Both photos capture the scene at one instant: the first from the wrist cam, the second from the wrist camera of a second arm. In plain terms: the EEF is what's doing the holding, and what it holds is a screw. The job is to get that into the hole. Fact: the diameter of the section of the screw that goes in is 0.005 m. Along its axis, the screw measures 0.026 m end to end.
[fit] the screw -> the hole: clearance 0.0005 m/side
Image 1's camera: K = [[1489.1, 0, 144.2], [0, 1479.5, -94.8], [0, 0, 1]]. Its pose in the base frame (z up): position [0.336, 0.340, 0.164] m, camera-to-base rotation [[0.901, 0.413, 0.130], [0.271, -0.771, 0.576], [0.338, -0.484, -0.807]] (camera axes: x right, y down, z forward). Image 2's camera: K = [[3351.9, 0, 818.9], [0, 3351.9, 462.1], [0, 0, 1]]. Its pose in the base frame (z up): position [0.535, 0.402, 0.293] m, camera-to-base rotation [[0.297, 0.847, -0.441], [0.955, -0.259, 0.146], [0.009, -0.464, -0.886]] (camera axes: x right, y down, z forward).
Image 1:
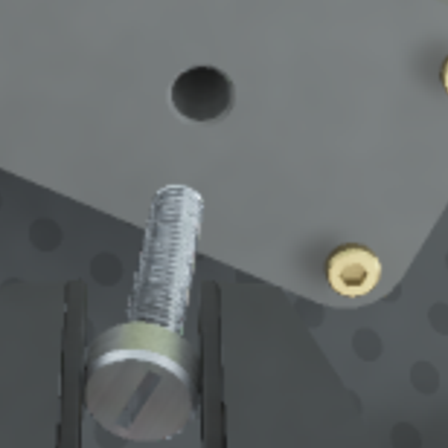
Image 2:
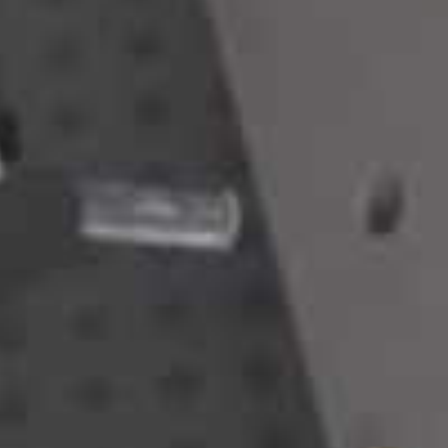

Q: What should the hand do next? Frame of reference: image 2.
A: Tilt the screw's rear end 3° toward the top of the picture and 10° nearer to the camera, pivoting on its tip. Move the screw 3.9 mm toward the top of the picture and 4.6 mm nearer to the camera. Then guide it straight in.
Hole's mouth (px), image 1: (201, 95)
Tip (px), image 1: (178, 204)
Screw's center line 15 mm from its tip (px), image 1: (157, 308)
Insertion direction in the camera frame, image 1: [0.00, -0.30, 0.95]
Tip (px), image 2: (228, 222)
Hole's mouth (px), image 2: (380, 202)
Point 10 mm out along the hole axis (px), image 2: (287, 187)
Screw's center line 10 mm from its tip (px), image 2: (121, 211)
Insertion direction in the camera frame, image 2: [0.74, 0.09, 0.66]
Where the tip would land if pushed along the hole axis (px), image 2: (346, 240)
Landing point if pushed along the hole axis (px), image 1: (175, 144)
